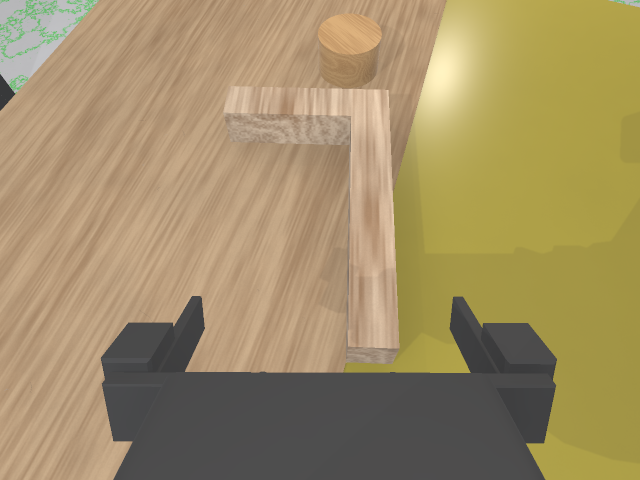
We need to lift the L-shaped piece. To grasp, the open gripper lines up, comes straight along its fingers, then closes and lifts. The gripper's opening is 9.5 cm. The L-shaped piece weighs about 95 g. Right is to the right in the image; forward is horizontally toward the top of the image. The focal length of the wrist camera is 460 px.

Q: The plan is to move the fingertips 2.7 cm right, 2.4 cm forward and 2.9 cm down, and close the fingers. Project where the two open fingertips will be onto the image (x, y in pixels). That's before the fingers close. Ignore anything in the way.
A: (281, 287) and (486, 287)

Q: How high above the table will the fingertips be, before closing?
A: 4.0 cm

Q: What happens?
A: The fingers miss it, and close on air.
